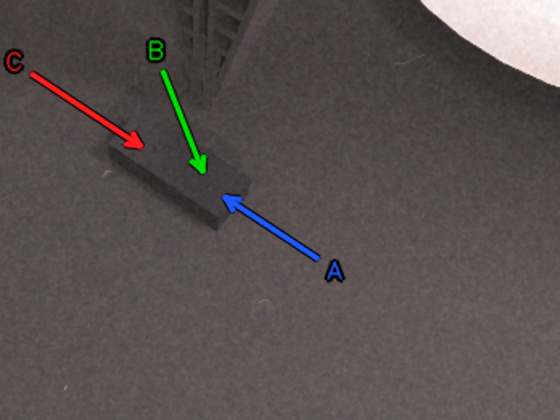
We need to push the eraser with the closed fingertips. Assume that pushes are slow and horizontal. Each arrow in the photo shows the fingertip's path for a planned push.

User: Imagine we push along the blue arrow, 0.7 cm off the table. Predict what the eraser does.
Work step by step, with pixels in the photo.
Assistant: The push goes from [317, 258] to [225, 197].
In the photo, it goes mostly left.
The center of mass is at [178, 168].
The push's line passes through the center of mass.
Pushing left, through the center of mass, slides it with almost no turn.
Answer: It slides along with almost no turn.
